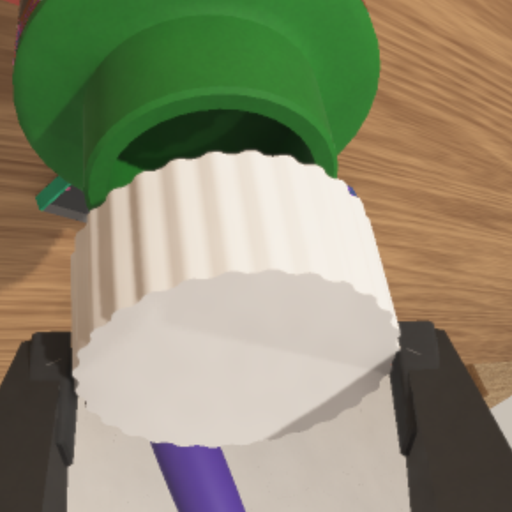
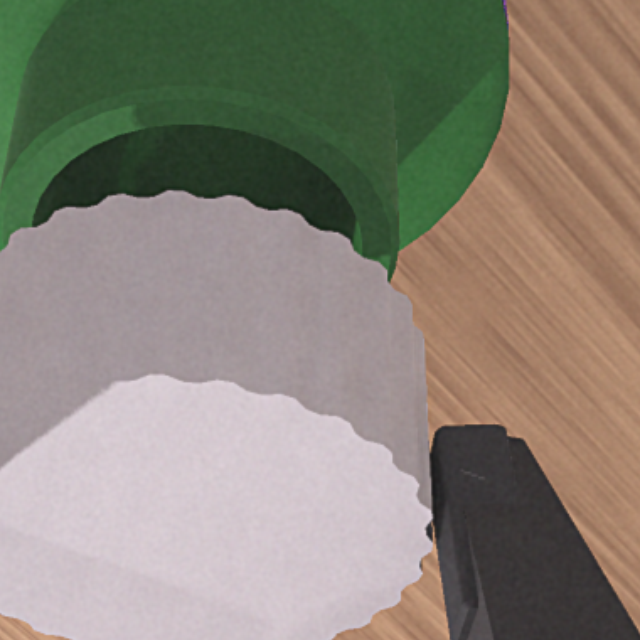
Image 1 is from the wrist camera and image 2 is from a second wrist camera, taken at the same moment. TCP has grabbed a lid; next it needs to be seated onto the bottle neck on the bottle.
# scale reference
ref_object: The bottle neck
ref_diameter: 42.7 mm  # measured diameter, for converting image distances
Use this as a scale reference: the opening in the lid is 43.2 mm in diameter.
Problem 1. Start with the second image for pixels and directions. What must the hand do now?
It's lined up and straight, so push it straight on.
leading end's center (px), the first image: (222, 259)
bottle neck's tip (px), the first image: (212, 188)
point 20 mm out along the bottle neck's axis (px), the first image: (226, 283)
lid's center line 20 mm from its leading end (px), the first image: (238, 369)
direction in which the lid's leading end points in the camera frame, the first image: [-0.12, -0.84, 0.52]
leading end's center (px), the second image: (187, 366)
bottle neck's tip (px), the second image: (195, 254)
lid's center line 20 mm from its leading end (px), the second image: (173, 535)
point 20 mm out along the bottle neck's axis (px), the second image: (184, 402)
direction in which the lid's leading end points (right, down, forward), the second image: [0.06, -0.82, 0.57]
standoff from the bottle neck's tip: 0.015 m
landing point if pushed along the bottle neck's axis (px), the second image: (195, 254)
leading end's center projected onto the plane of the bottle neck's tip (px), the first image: (212, 187)
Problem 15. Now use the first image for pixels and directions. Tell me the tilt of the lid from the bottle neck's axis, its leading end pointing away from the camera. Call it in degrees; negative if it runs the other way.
0
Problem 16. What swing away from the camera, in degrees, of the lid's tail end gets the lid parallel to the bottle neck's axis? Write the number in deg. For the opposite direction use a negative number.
0
